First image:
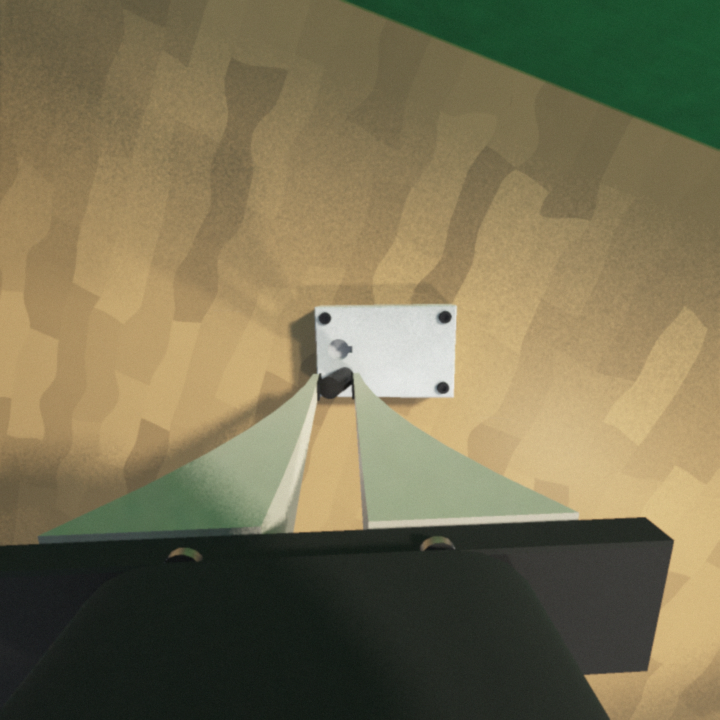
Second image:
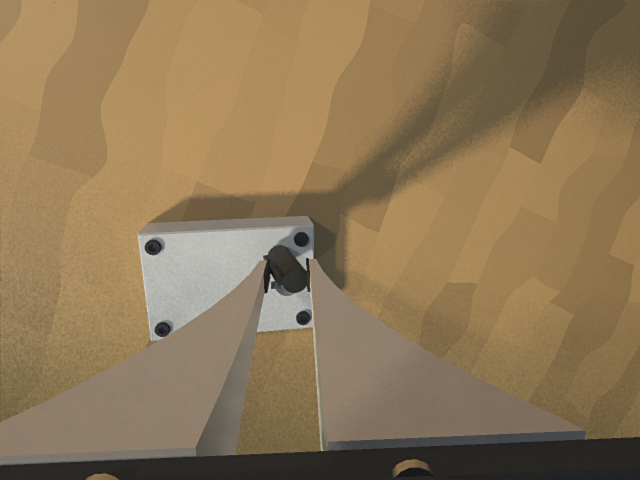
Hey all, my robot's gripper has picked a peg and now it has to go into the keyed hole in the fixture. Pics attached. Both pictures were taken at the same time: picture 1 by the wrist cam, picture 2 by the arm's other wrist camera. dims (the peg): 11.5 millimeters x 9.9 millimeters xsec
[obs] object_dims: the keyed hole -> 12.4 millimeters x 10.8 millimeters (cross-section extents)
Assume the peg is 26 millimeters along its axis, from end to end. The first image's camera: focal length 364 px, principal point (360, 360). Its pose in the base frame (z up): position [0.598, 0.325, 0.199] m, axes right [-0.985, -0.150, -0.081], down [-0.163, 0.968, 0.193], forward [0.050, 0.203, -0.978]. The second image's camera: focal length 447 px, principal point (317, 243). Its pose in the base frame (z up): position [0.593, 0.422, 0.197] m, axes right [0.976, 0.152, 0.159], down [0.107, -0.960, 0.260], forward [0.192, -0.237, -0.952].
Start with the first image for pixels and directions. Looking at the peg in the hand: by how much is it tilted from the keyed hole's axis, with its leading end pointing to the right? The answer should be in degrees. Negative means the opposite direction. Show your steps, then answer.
Leading end at (344, 376)
20 mm back along its center line: (332, 385)
If it were straight, that would be at (339, 387)
The difference has a component of 6.6 px to the left
At about 2.21 px/mm, that's 6.6 / 2.21 = 3.0 mm
Its back end leans asin(3.0 / 20) = 9° that way, so its leading end points to the right
Answer: 9

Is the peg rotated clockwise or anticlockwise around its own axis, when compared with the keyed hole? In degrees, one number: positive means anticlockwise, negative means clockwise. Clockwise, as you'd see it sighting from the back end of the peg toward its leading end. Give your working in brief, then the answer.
Across its leading end, its midline runs from (344, 367) to (345, 386)
Matched to the keyed hole, that would run from (344, 367) to (345, 386)
So it's rolled about 0°
Answer: 0

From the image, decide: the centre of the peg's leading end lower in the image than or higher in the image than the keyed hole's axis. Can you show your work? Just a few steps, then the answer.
Leading end at (344, 376), keyed hole at (338, 349)
Gap along the axis ≈ 3.2 mm
Pushed straight in, it lands at (345, 375)
Its miss has a component of 25.6 px toward the bottom of the picture
Scale that way ≈ 1.93 px/mm
Offset = 25.6 / 1.93 = 13.3 mm
Answer: Lower

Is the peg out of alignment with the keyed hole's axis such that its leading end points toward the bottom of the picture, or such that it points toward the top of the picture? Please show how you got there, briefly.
Leading end at (344, 376)
20 mm back along its center line: (332, 385)
If it were straight, that would be at (339, 387)
The difference has a component of 1.9 px toward the top of the picture
At about 2.16 px/mm, that's 1.9 / 2.16 = 0.9 mm
Its back end leans asin(0.9 / 20) = 3° that way, so its leading end points toward the bottom of the picture
Answer: Down
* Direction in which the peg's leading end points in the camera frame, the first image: [0.23, -0.14, 0.96]
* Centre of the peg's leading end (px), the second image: (279, 256)
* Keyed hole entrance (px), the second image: (287, 284)
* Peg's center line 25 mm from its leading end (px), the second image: (295, 279)
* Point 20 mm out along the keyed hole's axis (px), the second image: (292, 302)
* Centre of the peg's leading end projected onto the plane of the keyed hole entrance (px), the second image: (278, 254)
